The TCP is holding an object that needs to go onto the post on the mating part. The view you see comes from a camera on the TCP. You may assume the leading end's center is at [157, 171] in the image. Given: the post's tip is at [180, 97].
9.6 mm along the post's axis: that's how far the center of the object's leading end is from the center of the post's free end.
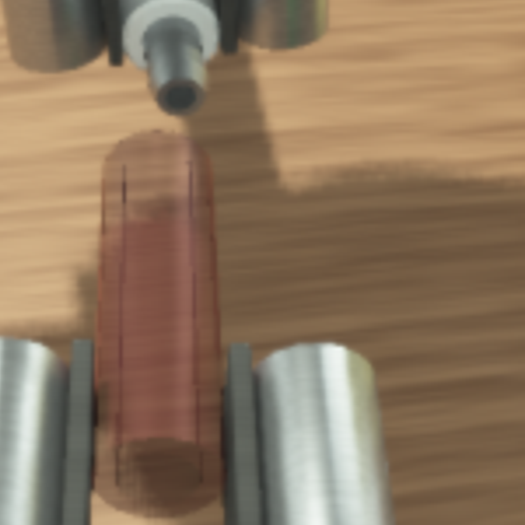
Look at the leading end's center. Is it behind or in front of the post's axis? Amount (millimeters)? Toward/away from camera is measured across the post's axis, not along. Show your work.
Leading end at [157, 171], post at [180, 97]
Gap along the axis ≈ 9.6 mm
Pushed straight on, it lands at [151, 122]
Its miss has a component of 20.4 px away from the viewer
Scale that way ≈ 6.38 px/mm
Offset = 20.4 / 6.38 = 3.2 mm
Answer: 3.2 mm behind

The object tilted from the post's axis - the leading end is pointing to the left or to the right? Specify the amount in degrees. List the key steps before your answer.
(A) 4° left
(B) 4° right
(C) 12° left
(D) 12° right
Leading end at [157, 171]
30 mm back along its center line: [158, 360]
If it were straight, that would be at [180, 359]
The difference has a component of 21.8 px to the left
At about 9.72 px/mm, that's 21.8 / 9.72 = 2.2 mm
Its rear end leans asin(2.2 / 30) = 4° that way, so its leading end points to the right
Answer: B
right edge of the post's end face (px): [204, 94]
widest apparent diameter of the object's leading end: 109 px
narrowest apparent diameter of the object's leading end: 83 px
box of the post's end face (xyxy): [156, 78, 204, 116]
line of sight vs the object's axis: 40°
